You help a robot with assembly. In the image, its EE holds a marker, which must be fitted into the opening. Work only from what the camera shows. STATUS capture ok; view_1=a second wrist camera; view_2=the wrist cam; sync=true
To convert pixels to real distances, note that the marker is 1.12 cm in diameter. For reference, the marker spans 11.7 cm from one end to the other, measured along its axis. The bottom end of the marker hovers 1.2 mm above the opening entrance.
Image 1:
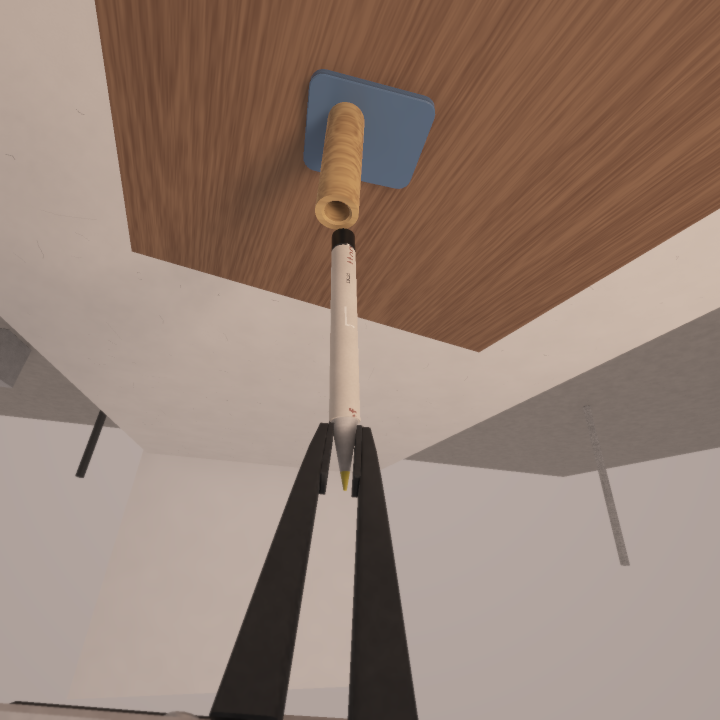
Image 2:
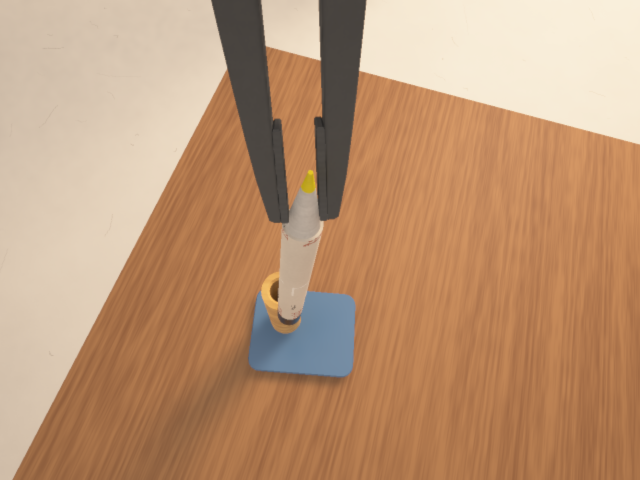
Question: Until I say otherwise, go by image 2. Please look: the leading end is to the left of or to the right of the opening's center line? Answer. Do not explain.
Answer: Right
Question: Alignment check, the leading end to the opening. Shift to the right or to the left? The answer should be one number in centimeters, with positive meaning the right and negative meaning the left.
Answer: -0.42
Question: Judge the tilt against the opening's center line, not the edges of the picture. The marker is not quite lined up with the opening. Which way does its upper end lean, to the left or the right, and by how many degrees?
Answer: To the right, 4°
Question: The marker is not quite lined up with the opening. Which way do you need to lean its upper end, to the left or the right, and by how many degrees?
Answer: To the left, 4°
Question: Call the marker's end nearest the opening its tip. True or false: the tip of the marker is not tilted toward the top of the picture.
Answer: True
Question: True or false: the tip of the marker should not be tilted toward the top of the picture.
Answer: False
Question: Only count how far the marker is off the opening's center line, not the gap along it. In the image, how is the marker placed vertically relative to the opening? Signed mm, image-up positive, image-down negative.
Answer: -12.0 mm
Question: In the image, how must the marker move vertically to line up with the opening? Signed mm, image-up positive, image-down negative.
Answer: +12.0 mm
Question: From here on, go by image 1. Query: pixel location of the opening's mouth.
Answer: (336,213)
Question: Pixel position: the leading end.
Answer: (343,236)
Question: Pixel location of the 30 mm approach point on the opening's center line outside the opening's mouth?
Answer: (331,264)
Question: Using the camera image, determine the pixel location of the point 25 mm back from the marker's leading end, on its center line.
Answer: (343,275)
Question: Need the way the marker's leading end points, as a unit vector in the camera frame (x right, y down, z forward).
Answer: [-0.03, -0.87, 0.49]
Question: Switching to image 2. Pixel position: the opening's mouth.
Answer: (281,290)
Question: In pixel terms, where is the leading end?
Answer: (289,314)
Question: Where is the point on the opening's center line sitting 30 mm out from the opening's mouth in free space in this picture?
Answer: (278,271)
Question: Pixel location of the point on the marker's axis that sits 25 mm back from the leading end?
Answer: (291,298)
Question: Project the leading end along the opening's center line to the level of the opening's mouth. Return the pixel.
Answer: (289,314)
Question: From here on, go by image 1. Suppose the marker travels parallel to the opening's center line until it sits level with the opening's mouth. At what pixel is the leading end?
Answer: (343,234)
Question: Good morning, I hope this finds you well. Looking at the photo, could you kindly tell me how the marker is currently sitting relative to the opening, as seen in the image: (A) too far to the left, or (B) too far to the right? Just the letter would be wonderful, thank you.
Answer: B
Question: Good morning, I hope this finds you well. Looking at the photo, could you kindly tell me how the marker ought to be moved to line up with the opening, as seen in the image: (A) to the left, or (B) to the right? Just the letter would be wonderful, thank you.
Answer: A
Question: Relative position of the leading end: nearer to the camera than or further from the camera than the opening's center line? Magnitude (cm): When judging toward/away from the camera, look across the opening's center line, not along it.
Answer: 1.21 cm further
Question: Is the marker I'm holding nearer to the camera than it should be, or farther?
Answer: It's farther than it should be.
